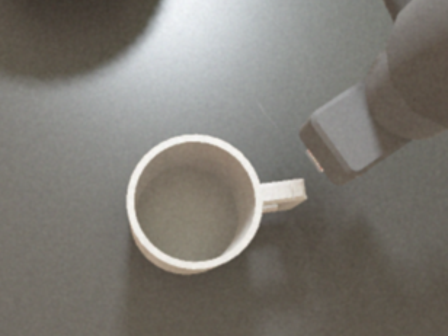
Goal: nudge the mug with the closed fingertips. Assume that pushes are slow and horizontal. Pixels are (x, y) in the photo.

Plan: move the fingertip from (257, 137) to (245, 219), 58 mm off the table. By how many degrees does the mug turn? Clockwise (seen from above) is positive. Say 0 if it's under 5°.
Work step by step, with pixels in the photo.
In the photo, it goes mostly down.
The center of mass is at (199, 209). Projected to the push's height, it's at (202, 204).
The push's line passes right of the center of mass.
Pushing down, right of the center of mass, turns it clockwise.
Answer: 30
